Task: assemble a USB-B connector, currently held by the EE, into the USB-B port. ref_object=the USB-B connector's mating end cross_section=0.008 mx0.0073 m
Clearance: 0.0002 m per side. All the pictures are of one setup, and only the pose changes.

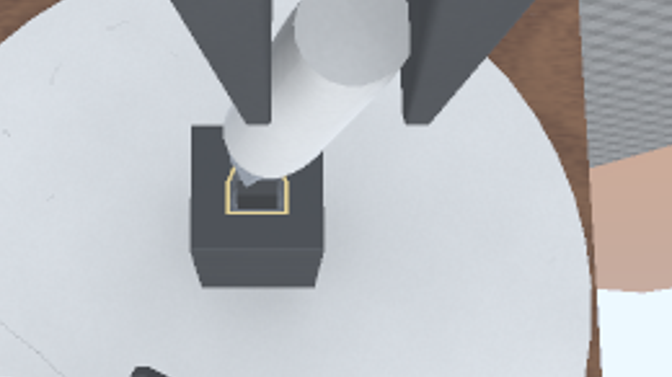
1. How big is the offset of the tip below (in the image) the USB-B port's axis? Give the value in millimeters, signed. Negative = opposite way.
-1.5

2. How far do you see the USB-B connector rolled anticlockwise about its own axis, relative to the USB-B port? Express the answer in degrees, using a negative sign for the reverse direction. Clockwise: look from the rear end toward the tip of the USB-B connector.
+31
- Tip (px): (256, 152)
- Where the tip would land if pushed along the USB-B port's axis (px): (256, 177)

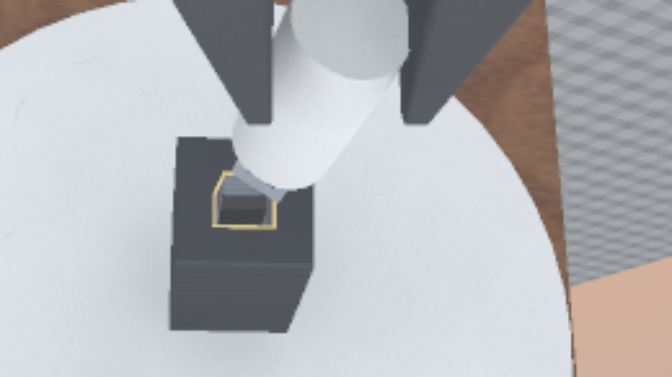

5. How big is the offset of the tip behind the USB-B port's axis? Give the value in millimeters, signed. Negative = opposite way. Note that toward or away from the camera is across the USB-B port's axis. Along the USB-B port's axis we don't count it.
+2.5

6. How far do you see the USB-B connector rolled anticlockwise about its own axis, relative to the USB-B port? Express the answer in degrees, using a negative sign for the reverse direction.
-31
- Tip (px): (267, 167)
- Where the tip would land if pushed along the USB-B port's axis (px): (262, 187)

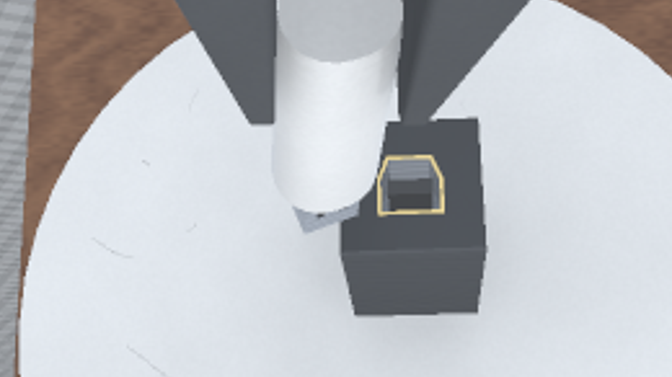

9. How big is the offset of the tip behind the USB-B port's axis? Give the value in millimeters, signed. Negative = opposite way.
-1.4

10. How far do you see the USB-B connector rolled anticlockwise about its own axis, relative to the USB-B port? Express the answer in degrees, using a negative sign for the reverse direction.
+22
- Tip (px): (320, 202)
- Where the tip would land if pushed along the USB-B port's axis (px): (322, 207)

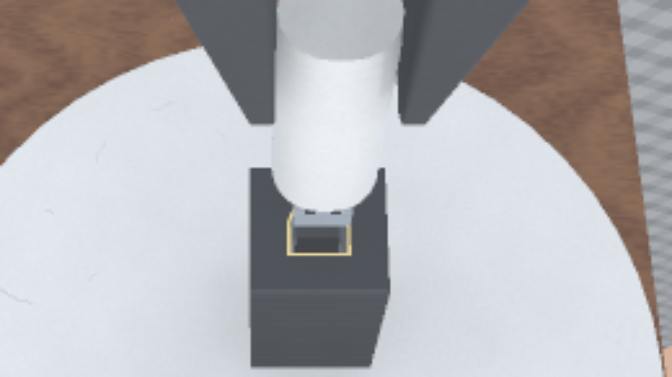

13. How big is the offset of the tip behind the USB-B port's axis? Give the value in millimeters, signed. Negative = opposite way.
0.0

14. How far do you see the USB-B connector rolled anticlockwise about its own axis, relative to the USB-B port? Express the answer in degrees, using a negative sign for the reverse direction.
0
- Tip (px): (321, 202)
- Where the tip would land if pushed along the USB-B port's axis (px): (318, 228)

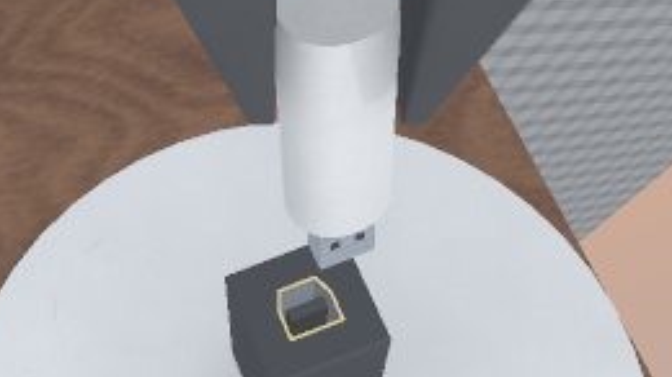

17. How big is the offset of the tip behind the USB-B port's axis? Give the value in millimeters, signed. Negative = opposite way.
-0.3

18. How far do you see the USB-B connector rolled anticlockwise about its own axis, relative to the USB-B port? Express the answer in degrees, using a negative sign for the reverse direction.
-1
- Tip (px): (336, 238)
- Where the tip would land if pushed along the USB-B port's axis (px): (329, 310)

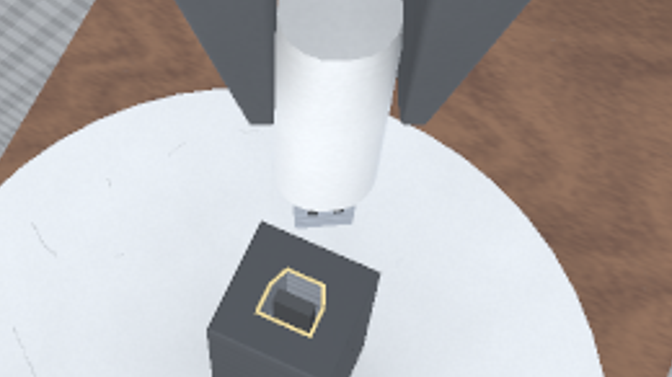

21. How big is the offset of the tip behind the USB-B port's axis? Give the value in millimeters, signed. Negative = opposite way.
+7.7

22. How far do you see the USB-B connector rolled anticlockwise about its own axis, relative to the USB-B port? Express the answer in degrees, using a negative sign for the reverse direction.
+30
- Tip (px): (321, 202)
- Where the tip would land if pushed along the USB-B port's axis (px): (315, 254)

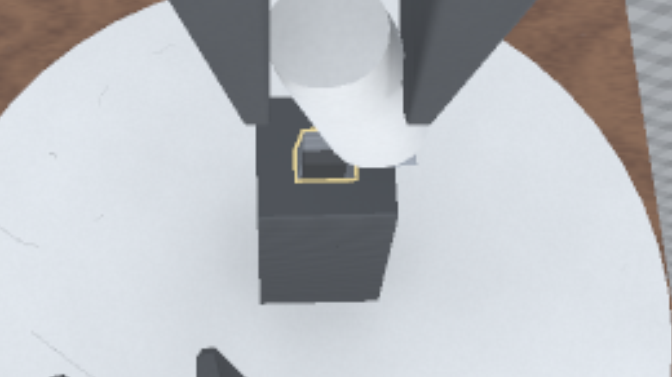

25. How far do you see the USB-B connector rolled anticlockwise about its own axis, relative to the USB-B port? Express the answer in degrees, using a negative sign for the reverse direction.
-1
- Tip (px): (387, 141)
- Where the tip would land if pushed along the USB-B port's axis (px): (383, 162)
